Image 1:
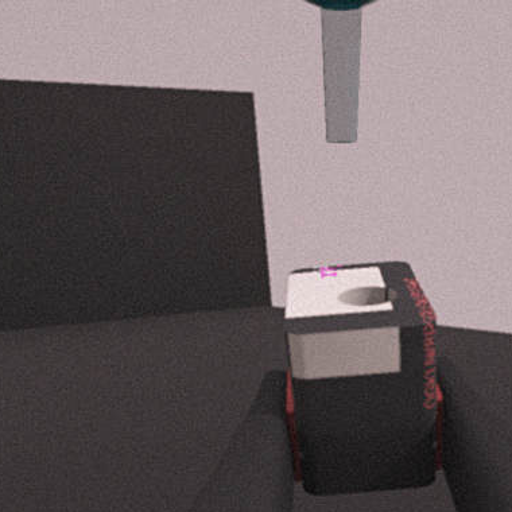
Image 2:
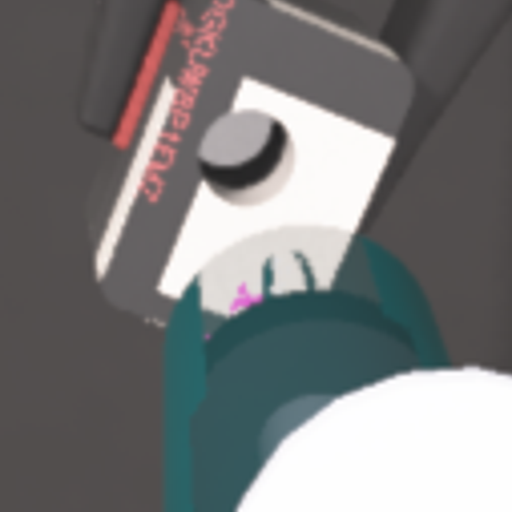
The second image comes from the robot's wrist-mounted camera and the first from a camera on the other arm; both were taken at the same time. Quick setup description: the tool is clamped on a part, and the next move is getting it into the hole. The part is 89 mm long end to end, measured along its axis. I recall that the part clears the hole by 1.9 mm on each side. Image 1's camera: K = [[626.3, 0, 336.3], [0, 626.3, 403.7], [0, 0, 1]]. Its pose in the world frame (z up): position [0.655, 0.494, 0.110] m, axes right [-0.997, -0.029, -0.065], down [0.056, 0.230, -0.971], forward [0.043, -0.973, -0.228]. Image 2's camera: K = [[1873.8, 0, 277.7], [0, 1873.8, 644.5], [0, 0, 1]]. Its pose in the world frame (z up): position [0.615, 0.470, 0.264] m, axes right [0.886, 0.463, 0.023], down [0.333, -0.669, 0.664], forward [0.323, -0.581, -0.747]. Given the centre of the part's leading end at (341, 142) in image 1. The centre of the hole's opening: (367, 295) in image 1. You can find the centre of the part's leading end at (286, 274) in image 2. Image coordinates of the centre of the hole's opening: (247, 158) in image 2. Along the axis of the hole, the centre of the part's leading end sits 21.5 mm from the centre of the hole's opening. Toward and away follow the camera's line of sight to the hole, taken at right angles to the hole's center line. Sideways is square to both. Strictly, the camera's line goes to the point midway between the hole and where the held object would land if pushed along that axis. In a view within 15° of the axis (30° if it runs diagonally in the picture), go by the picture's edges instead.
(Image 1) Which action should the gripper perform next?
Tilt the part's back end 4 degrees left and 4 degrees to the near side, pivoting on its leading end. Shift the part 2.5 mm right and 3.9 mm to the near side. Then push it straight in.
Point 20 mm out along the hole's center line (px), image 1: (360, 155)
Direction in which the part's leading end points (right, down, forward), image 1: [0.01, 0.91, 0.41]
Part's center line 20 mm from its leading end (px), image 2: (302, 362)
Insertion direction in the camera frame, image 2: [-0.14, -0.47, 0.87]
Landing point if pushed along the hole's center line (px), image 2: (253, 207)
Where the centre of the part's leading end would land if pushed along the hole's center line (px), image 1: (350, 288)
